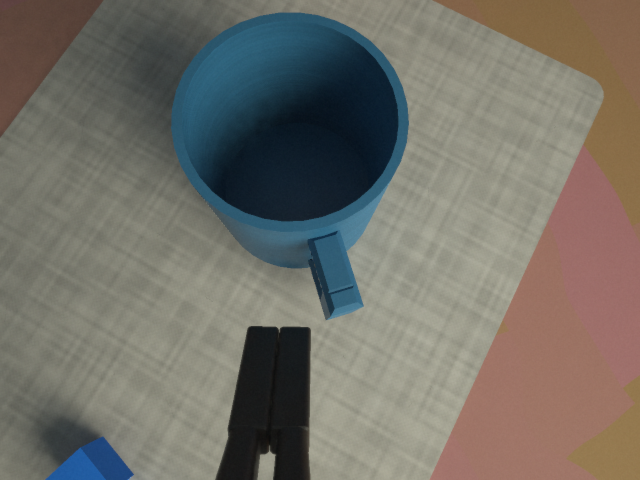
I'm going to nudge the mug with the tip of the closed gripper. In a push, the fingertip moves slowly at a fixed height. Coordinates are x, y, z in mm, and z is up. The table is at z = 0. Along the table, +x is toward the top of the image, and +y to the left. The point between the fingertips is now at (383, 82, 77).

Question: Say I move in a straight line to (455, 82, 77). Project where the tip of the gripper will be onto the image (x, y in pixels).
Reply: (282, 132)

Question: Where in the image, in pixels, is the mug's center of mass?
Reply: (299, 179)

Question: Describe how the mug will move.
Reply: It slides, and turns clockwise by about 10° (seen from above).
